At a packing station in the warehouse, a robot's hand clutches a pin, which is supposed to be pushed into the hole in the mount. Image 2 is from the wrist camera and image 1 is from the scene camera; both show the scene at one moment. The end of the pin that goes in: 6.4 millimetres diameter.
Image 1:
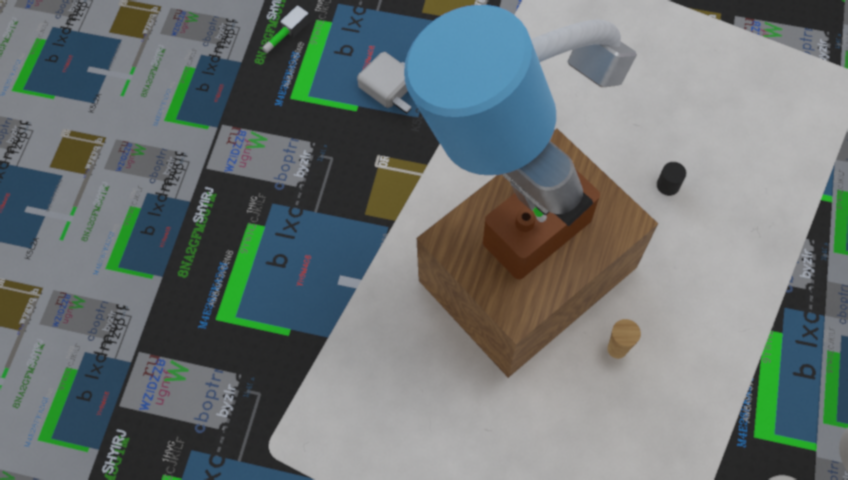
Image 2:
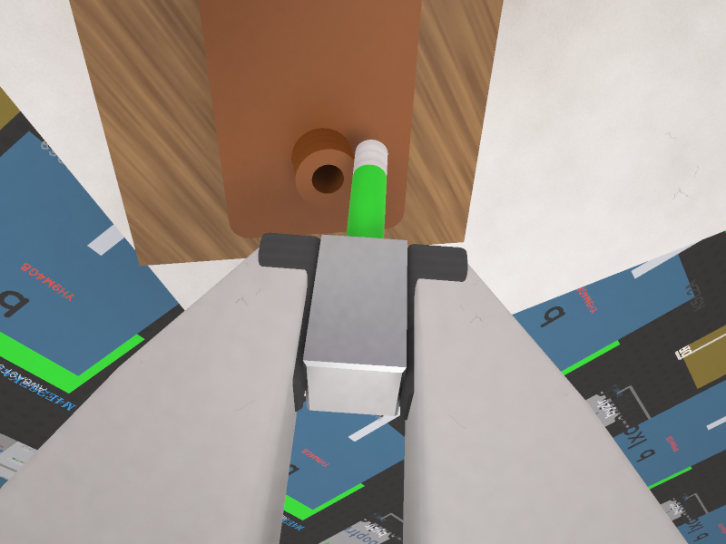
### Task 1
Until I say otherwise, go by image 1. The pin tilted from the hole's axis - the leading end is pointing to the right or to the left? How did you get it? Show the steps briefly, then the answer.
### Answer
Leading end at (541, 217)
10 mm back along its center line: (538, 211)
If it were straight, that would be at (543, 211)
The difference has a component of 4.5 px to the left
At about 1.5 px/mm, that's 4.5 / 1.5 = 3.0 mm
Its tail end leans asin(3.0 / 10) = 17° that way, so its leading end points to the right
Answer: Right
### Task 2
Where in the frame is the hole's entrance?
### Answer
(526, 216)
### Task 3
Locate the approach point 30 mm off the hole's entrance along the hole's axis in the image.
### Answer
(529, 196)
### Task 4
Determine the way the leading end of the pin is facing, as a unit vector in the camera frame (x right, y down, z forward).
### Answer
[0.32, 0.41, 0.86]
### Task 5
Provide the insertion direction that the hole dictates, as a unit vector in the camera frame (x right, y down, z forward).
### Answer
[0.01, 0.41, 0.91]
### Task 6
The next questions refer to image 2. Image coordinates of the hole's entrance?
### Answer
(327, 179)
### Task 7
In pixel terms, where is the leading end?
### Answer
(371, 153)
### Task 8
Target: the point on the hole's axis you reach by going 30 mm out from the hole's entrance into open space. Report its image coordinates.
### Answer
(349, 264)
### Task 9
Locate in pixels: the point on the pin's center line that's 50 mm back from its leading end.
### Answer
(354, 375)
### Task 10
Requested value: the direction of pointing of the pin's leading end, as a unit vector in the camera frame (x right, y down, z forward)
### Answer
[0.06, -0.76, 0.65]
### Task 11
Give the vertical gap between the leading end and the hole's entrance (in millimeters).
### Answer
2.6 mm
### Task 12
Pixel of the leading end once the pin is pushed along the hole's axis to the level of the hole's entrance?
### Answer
(369, 147)
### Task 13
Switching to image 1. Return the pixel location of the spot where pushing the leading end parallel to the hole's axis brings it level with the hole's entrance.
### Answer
(541, 219)
